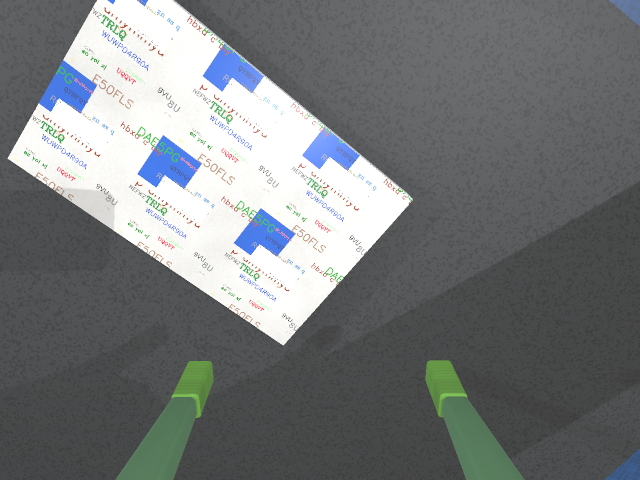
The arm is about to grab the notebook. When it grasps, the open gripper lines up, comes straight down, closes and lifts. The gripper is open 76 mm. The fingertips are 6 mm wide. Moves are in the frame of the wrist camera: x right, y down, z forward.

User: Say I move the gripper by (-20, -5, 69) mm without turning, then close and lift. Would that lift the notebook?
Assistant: No.
